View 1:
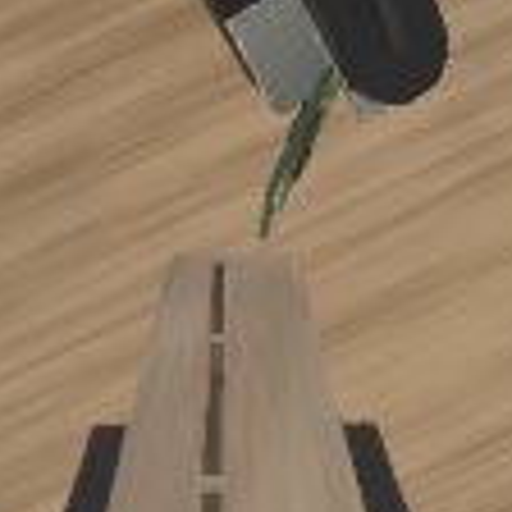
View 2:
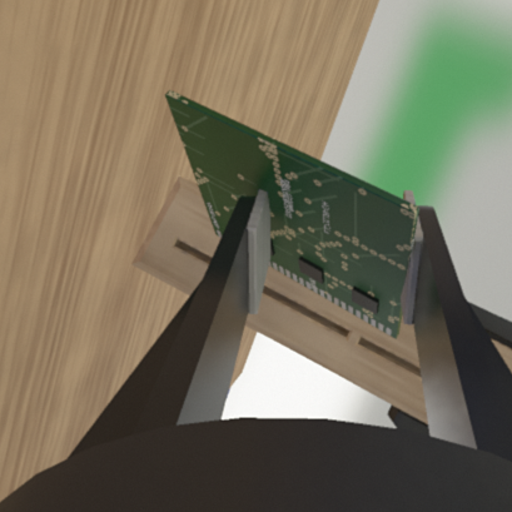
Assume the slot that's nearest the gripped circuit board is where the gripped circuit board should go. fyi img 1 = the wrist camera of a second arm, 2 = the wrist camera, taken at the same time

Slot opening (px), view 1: (218, 291)
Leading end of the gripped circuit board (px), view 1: (265, 217)
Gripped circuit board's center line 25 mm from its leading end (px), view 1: (327, 92)
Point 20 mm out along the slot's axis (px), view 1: (217, 182)
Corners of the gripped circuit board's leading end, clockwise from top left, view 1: (266, 187), (275, 191), (265, 240), (258, 236)
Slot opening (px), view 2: (260, 288)
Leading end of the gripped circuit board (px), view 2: (301, 281)
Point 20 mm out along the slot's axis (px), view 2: (253, 298)
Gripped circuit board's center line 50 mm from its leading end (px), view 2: (281, 158)
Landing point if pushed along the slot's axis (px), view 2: (302, 274)
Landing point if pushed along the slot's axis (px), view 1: (266, 302)

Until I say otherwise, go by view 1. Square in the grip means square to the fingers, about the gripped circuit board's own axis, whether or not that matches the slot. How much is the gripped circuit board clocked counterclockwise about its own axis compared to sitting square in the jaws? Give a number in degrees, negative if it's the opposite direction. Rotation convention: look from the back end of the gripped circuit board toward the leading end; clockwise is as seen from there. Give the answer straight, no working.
-29

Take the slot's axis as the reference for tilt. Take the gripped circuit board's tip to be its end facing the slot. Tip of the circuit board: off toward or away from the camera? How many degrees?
Toward, 20°

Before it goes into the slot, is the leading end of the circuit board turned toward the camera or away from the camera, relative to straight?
toward

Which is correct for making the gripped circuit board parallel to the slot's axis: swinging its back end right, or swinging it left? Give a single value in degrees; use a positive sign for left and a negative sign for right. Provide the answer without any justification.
26

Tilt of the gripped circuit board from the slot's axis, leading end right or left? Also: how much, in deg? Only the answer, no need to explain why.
Left, 26°

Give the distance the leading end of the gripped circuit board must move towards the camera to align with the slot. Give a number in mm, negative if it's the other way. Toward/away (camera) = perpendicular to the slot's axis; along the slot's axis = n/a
-8.4

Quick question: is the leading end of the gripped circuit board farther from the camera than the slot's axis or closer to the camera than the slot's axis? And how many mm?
Closer, 8.4 mm

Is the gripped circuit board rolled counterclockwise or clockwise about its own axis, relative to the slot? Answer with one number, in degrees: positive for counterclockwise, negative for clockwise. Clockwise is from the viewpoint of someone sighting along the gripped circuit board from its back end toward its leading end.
-5

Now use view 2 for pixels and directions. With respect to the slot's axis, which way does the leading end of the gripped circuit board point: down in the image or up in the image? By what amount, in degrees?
Down, 32°
